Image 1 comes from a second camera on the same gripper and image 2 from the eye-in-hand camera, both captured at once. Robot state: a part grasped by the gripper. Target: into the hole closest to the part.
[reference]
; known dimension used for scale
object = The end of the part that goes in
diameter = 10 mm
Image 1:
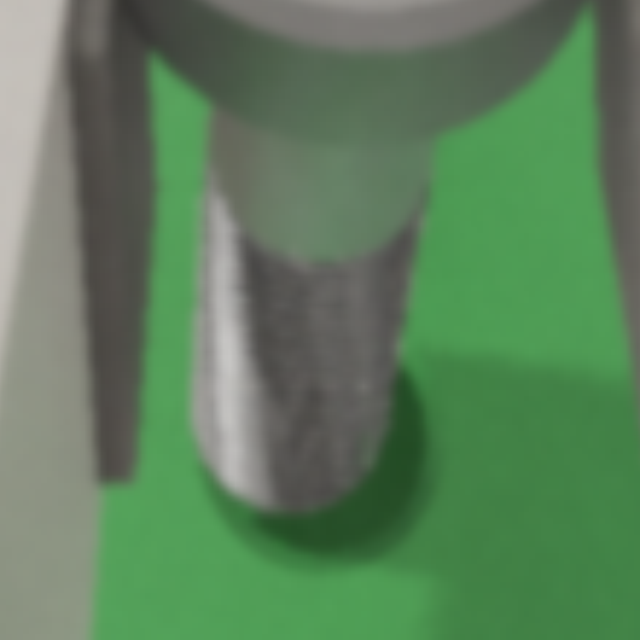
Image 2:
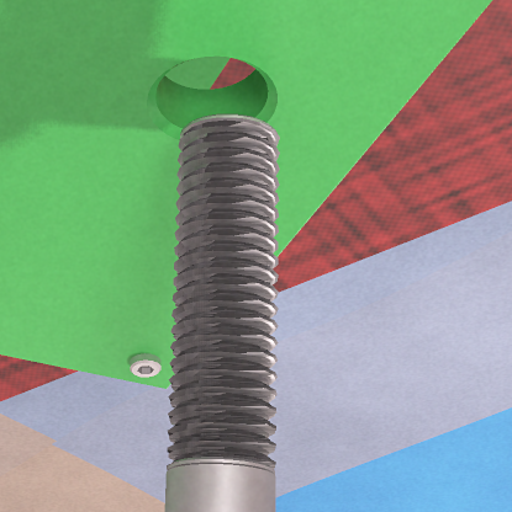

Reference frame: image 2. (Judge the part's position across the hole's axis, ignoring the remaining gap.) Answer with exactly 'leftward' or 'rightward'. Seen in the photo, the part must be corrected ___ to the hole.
leftward
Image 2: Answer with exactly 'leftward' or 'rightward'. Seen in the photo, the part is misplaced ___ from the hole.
rightward
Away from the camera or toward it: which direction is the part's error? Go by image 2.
Away from the camera.
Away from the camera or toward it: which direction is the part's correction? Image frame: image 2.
Toward the camera.
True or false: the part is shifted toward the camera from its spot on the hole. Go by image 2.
False
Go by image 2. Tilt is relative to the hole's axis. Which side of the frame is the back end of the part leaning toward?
Left
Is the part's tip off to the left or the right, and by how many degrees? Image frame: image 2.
The right, 5.1°
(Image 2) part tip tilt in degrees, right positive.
5.1
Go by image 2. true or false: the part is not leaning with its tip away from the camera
true
